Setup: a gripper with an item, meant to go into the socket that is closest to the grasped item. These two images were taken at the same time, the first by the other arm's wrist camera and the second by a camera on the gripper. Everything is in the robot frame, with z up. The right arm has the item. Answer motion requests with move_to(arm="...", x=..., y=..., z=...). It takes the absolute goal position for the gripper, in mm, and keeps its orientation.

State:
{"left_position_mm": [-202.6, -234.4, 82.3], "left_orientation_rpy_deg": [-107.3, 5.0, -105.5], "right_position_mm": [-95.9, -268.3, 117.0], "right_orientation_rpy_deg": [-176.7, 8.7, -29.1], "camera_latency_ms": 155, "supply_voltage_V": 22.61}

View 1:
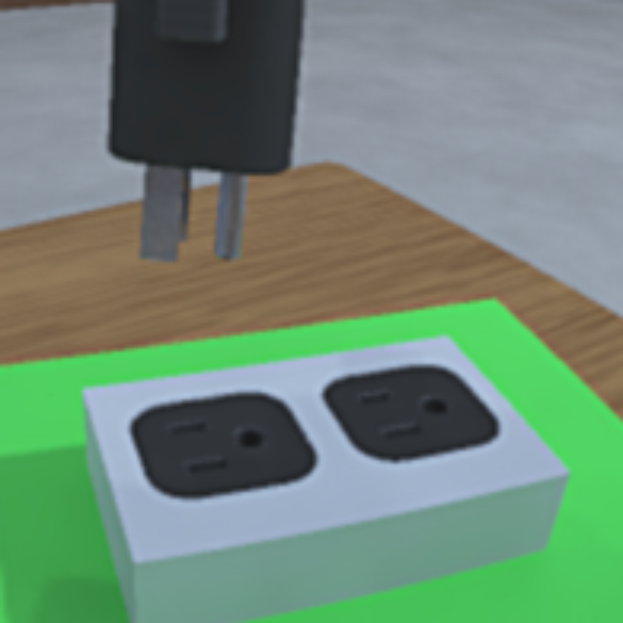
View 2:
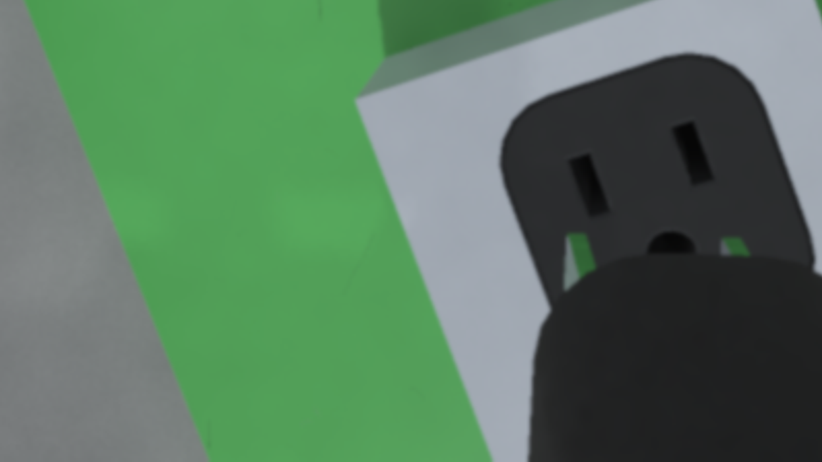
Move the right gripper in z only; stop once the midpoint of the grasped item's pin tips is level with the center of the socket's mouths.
move_to(arm="right", x=-95.9, y=-268.3, z=74.7)

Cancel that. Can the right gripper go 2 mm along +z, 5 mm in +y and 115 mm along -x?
move_to(arm="right", x=-210.9, y=-263.3, z=119.0)
